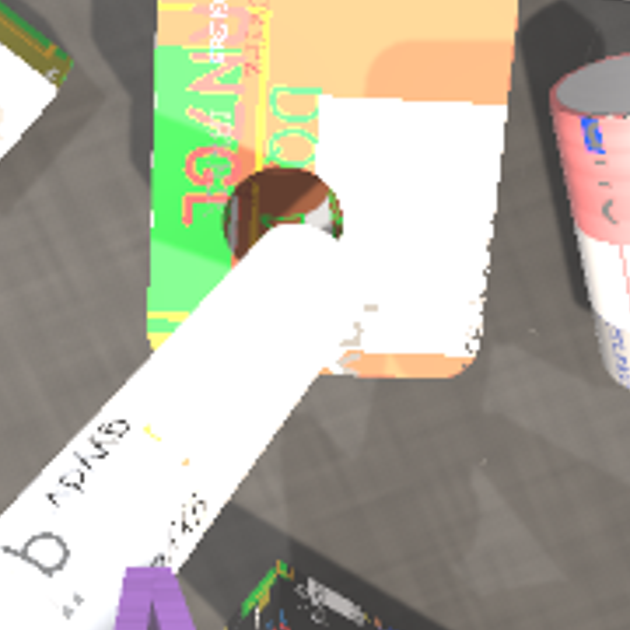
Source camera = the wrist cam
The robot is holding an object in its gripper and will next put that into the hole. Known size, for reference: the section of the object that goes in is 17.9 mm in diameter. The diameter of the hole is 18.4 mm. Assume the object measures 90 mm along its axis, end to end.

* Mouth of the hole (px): (283, 222)
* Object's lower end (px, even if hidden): (311, 274)
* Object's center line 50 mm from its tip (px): (114, 515)
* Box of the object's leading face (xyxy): [263, 225, 361, 321]
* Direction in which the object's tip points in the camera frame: [0.44, -0.35, 0.83]
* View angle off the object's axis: 42.5 degrees
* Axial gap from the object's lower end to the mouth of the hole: 7.4 mm
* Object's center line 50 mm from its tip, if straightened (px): (327, 504)
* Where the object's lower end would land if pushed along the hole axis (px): (309, 251)

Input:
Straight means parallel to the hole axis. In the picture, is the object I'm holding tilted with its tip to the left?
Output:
No

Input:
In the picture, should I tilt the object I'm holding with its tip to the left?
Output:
Yes

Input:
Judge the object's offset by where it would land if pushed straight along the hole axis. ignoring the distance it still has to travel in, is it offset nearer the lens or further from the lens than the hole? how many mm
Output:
further from the lens, 4.9 mm

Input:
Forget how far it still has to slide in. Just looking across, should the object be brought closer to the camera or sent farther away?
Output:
closer

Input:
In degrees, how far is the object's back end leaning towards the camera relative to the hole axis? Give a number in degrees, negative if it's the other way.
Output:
-6.2

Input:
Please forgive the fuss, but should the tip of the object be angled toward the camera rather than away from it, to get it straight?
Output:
No
